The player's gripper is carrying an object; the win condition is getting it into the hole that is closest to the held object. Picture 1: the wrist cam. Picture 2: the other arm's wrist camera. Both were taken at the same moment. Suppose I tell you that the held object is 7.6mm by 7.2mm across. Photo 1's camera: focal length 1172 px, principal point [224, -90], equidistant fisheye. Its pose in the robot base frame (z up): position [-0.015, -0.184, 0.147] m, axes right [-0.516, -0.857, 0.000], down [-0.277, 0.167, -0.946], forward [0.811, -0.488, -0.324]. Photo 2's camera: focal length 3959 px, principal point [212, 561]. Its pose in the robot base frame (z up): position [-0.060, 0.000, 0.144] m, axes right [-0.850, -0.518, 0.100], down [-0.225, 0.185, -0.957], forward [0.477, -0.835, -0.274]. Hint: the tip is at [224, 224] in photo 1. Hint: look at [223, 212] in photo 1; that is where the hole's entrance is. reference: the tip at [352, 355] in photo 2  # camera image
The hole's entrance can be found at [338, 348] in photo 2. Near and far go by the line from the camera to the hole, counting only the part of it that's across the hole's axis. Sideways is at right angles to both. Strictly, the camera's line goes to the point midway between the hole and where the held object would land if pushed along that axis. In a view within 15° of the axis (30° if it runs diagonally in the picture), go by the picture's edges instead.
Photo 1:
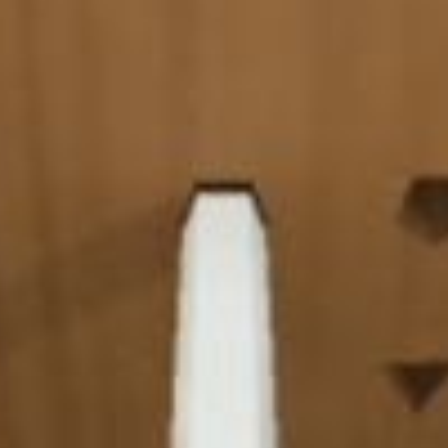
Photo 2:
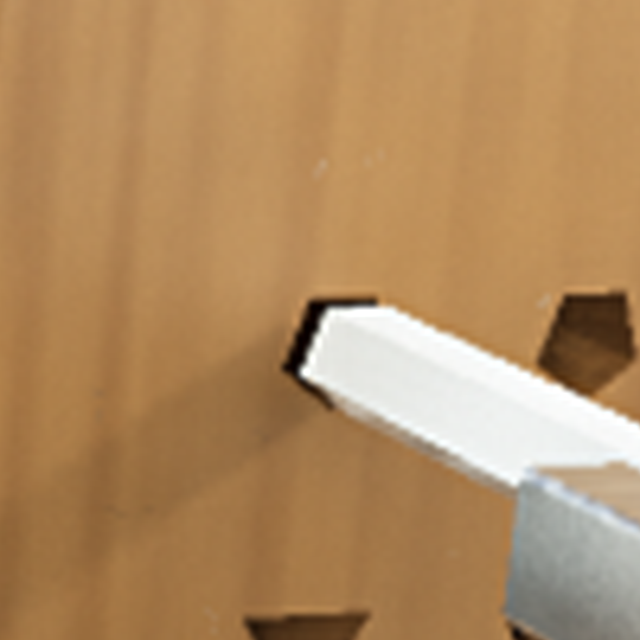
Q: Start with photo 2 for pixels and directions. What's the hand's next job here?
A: It's lined up and straight, so guide it straight in.

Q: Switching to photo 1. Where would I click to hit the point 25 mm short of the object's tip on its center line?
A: [224, 408]

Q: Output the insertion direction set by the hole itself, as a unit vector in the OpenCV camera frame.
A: [0.00, -0.32, 0.95]

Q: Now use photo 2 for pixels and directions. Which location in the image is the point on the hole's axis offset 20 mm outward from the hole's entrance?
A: [491, 424]

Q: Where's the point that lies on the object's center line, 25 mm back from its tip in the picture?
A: [549, 453]

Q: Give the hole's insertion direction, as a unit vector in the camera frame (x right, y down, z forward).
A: [-0.46, -0.29, 0.84]

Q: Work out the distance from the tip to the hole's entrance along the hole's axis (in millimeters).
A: 2.0 mm

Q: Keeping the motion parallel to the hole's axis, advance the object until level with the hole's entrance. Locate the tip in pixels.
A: [338, 348]

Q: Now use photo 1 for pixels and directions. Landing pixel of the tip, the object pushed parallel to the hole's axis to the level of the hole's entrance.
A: [224, 212]
